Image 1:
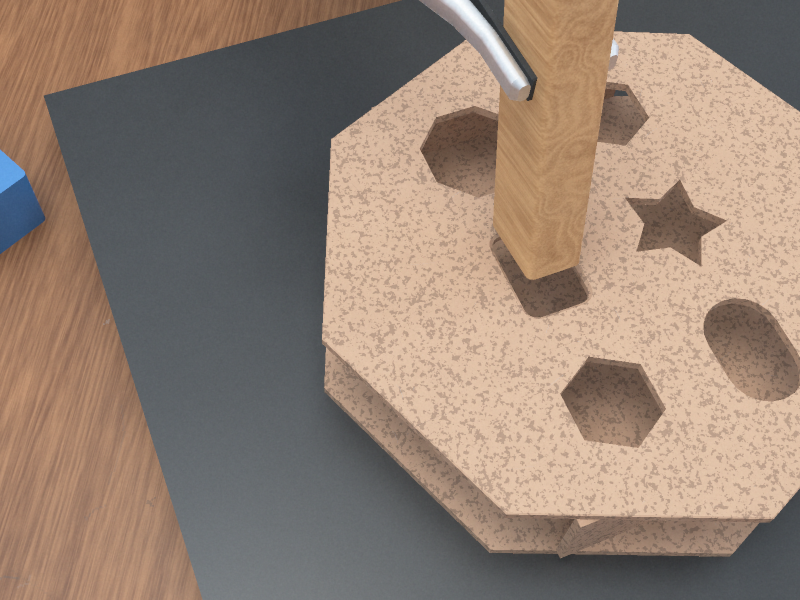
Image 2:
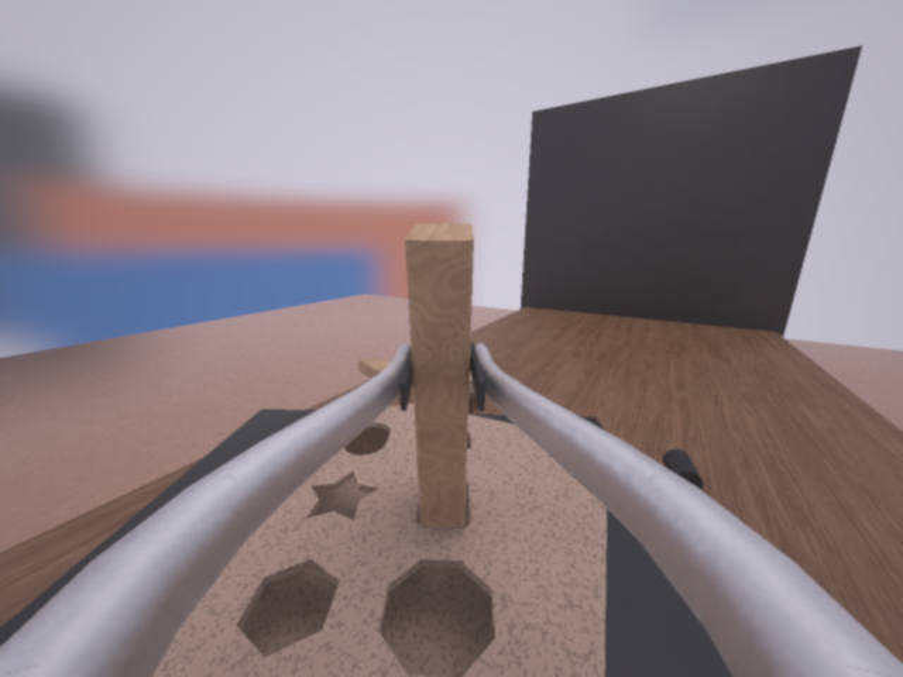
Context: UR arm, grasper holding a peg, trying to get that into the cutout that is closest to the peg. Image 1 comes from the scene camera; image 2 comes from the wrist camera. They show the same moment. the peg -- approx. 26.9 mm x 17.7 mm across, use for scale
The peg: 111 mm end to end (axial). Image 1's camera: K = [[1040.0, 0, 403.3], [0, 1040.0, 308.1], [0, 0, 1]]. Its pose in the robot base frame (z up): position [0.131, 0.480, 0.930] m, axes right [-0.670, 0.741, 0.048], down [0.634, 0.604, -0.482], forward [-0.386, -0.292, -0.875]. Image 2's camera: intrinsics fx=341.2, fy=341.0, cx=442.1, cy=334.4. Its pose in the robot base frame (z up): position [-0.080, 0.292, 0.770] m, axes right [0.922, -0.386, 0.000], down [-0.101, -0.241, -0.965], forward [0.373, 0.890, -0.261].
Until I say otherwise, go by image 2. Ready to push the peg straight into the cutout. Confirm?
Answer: Not yet. Tilt the peg's top 11 degrees further from the camera, pivoting on its lower end. Shift the peg 6.0 mm further from the camera. Then push it straight in.

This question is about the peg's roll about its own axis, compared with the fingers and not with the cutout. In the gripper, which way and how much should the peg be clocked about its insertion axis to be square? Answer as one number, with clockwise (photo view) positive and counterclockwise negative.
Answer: -3°

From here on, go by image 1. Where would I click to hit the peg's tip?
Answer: (535, 242)

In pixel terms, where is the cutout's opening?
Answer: (540, 267)

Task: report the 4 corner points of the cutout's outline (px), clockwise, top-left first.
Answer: (488, 238), (549, 218), (594, 297), (530, 319)

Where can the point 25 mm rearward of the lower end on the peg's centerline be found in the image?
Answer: (541, 183)

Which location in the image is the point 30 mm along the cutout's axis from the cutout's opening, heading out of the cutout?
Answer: (557, 213)

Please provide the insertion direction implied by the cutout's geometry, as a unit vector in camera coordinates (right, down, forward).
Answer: [-0.05, 0.48, 0.87]

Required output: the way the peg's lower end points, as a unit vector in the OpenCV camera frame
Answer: [0.03, 0.63, 0.77]

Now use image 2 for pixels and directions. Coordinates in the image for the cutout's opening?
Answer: (444, 498)

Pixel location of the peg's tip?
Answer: (443, 498)

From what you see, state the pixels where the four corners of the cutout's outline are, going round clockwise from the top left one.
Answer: (424, 475), (467, 477), (469, 527), (416, 525)

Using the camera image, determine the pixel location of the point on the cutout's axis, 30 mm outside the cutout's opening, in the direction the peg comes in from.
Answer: (444, 440)

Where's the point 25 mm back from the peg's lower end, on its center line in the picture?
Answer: (443, 455)

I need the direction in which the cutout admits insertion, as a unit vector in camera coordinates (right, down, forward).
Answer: [0.00, 0.97, 0.26]

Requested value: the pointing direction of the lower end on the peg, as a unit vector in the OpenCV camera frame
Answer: [0.01, 0.90, 0.45]

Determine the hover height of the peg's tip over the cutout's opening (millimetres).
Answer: 5.6

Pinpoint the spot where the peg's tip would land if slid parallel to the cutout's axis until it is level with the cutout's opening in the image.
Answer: (443, 509)

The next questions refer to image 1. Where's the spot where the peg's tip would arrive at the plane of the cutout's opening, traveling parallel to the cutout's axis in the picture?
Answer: (532, 252)
